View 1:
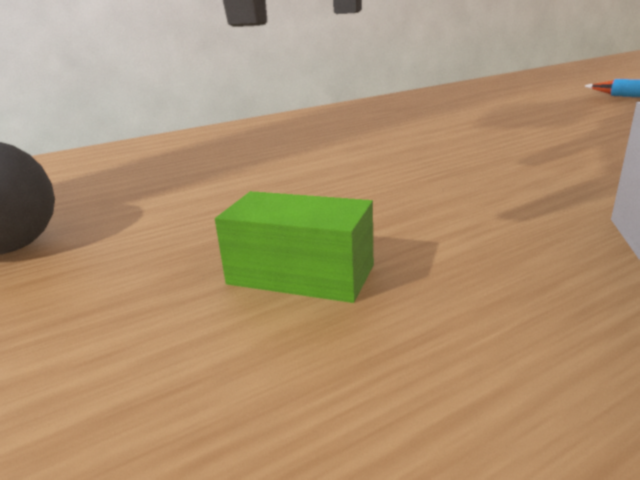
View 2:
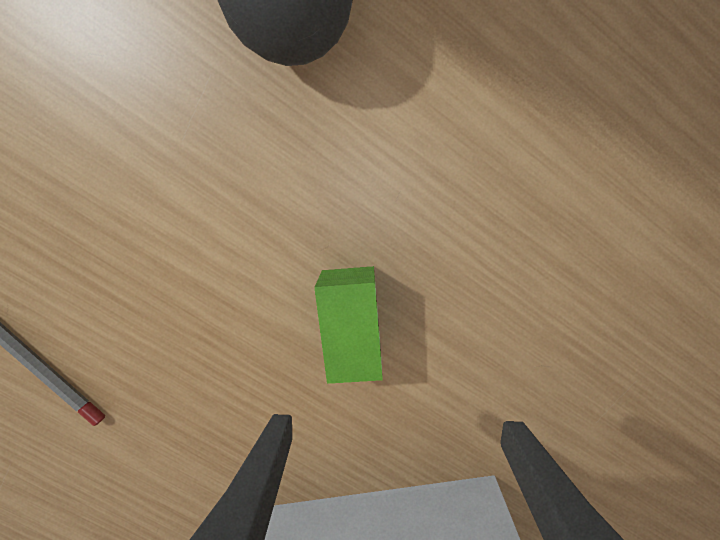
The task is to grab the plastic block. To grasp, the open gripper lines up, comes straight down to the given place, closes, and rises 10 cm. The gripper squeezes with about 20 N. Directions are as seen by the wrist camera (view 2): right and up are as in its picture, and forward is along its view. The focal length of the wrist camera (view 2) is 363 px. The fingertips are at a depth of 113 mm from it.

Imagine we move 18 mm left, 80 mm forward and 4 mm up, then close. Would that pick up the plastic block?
Yes.

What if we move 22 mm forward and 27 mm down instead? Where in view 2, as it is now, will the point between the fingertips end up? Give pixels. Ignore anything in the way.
(390, 477)

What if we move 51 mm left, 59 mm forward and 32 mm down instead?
(276, 442)
